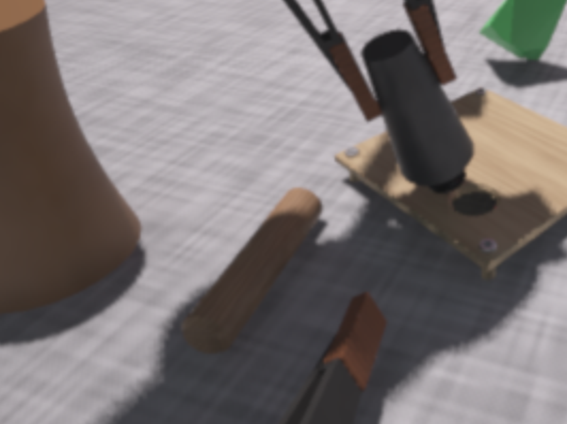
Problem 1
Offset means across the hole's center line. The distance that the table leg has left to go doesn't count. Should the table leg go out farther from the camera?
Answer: No
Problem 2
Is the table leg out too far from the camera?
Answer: Yes
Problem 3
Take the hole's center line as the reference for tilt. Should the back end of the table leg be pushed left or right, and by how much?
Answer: Right, 15°
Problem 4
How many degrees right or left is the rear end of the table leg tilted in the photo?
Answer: 15° left.
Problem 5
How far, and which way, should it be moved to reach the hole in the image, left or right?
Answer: 10 mm right
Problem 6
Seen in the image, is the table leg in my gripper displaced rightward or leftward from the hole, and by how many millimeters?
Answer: Leftward, 10 mm
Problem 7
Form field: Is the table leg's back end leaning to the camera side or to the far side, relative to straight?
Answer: The back end leans 8° to the camera side.
